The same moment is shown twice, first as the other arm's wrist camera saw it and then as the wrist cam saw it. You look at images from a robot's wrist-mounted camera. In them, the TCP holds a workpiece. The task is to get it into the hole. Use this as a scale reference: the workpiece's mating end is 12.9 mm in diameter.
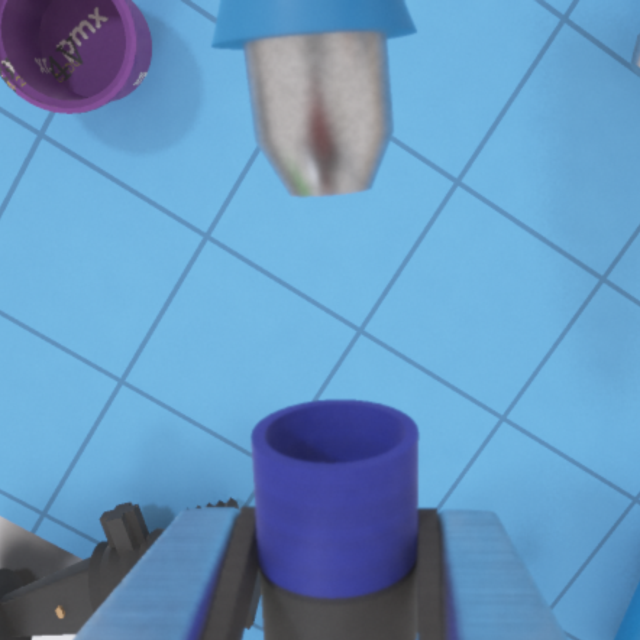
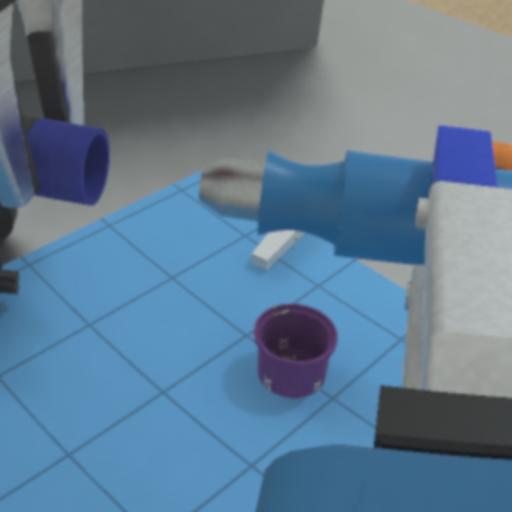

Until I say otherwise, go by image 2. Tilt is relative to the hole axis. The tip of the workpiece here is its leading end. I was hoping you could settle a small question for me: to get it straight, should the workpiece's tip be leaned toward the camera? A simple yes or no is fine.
No

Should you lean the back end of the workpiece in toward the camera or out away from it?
toward

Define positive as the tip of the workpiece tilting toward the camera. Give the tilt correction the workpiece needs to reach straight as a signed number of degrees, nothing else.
-5.8
